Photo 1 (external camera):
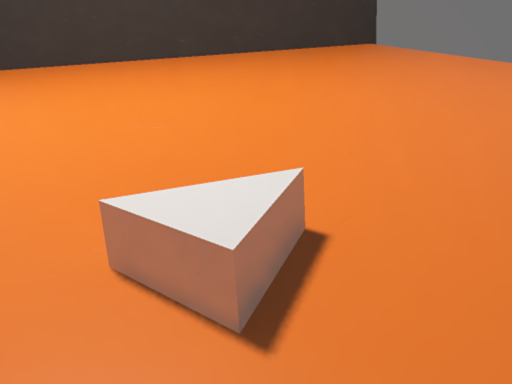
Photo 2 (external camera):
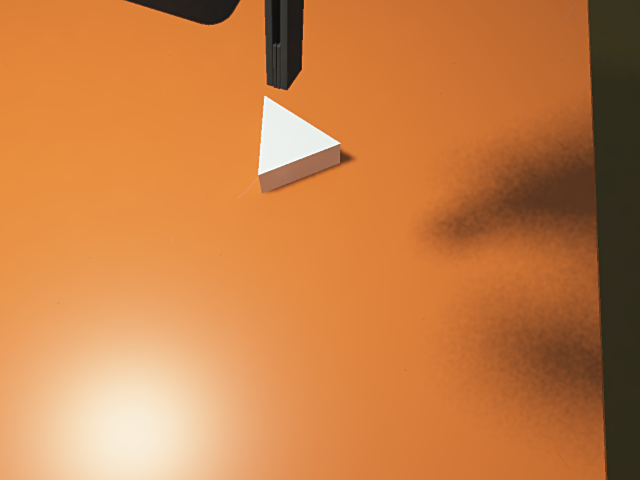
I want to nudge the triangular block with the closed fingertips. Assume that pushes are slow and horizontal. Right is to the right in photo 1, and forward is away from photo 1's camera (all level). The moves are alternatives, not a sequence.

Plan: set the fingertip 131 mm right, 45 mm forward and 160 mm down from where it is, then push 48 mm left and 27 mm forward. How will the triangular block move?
It slides, and turns counterclockwise by about 35° (seen from above).

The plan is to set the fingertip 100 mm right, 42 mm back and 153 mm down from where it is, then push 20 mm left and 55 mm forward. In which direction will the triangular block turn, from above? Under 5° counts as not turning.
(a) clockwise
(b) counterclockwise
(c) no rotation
a

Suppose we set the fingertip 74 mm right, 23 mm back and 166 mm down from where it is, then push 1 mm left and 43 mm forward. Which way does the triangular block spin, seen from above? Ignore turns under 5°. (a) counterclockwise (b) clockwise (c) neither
a

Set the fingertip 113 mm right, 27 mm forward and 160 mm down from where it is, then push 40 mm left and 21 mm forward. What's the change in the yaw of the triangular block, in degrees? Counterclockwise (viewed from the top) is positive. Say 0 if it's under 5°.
30

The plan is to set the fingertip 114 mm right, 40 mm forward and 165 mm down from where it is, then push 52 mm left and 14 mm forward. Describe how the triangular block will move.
It slides, and turns counterclockwise by about 55° (seen from above).

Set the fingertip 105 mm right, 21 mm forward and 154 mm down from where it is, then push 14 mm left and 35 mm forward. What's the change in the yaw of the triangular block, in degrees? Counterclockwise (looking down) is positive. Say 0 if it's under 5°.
26
